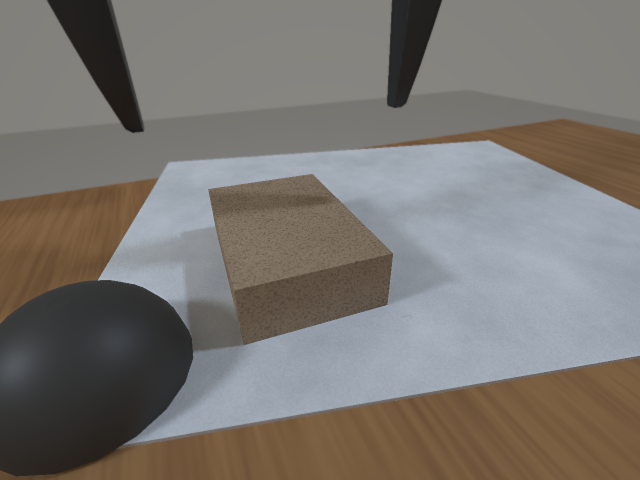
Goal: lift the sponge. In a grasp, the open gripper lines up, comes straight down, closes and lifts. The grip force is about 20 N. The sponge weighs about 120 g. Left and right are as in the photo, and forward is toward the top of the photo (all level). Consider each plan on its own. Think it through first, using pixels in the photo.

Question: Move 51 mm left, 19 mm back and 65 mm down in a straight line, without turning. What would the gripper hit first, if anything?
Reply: Path of the gripper's tip: [280, 117] to [174, 275]
Height above the table: 71 mm to 6 mm
After 60 mm, a finger hits the sponge at [315, 214].
Answer: The sponge

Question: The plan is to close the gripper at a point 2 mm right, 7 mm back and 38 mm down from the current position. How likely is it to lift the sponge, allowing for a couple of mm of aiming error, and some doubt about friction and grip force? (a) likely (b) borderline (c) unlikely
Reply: Open fingertips: [169, 231] and [390, 191]
Their height above the table: 33 mm
Way in: clear.
Between the pads: nothing. They close 6 mm short of it.
Answer: c

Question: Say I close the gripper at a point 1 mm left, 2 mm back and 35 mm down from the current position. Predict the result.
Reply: Open fingertips: [162, 219] and [382, 182]
Their height above the table: 36 mm
Way in: clear.
Between the pads: nothing. They close 9 mm short of it.
Answer: The fingers miss it, and close on air.
